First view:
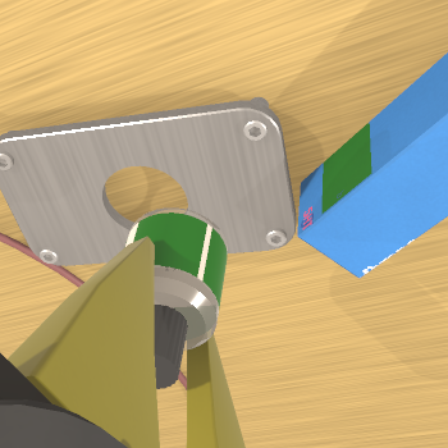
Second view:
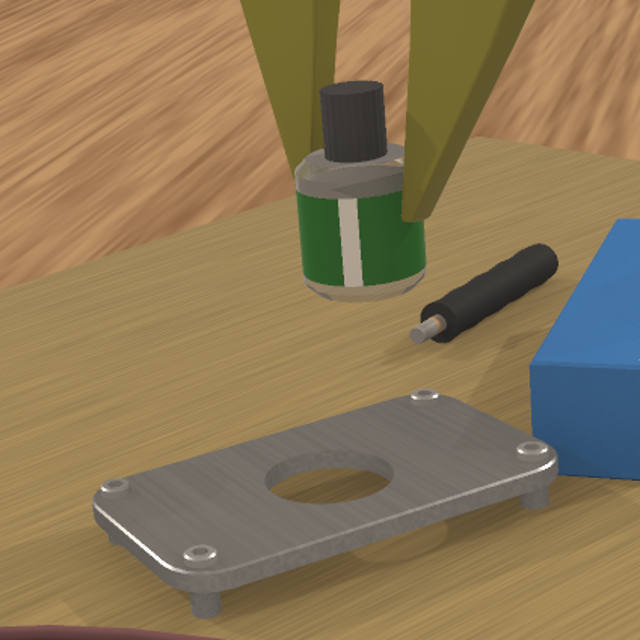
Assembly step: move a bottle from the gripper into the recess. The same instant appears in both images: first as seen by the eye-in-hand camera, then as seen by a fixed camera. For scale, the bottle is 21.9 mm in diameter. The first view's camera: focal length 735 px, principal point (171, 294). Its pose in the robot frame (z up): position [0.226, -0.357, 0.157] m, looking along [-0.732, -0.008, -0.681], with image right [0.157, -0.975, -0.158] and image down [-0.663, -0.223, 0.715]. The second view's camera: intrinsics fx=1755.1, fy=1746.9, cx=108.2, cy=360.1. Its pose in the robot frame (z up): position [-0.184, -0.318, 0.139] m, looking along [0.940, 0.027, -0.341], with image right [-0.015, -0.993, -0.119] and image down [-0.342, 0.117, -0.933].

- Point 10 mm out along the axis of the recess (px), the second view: (324, 424)
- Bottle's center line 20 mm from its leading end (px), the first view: (164, 307)
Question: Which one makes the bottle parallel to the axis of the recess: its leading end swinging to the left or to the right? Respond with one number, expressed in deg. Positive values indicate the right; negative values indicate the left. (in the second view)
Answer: 0.0
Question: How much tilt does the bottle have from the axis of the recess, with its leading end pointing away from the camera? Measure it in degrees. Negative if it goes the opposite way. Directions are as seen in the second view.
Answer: 0.0
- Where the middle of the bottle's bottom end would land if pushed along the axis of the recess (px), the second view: (376, 434)
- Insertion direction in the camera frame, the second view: [0.12, 0.93, 0.34]
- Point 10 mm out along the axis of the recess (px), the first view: (137, 226)
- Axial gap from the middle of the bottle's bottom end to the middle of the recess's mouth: 29 mm
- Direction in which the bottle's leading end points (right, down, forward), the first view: [0.16, -0.72, 0.68]
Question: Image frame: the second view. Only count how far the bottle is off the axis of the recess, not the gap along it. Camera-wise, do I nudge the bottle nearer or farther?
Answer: nearer
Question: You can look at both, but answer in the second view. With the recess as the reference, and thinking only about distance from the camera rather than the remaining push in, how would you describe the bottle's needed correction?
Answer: Closer to the camera
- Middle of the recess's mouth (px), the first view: (144, 201)
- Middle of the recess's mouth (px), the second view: (329, 476)
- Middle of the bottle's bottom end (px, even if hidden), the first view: (179, 240)
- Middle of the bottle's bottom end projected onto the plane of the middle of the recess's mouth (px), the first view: (197, 162)
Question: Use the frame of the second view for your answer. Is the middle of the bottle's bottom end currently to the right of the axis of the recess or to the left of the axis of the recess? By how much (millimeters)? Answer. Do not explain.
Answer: 9 mm right
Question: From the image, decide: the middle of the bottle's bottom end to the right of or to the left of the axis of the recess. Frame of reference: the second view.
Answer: Right
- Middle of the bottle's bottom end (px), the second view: (365, 286)
